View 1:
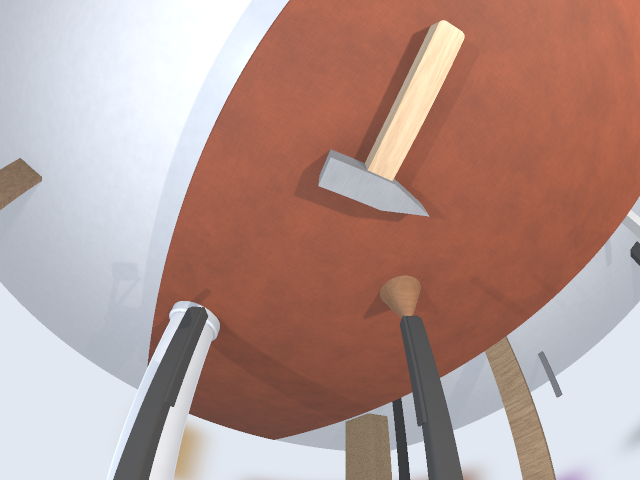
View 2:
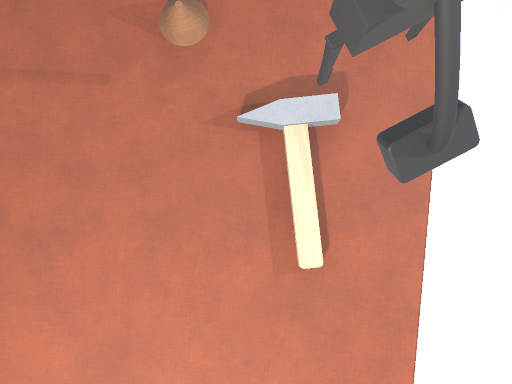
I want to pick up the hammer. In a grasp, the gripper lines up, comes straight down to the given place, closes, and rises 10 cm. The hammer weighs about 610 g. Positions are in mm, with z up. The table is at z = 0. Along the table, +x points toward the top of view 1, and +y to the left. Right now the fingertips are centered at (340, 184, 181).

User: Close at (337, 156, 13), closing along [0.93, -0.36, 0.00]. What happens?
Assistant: It's held firmly, and lifts cleanly.
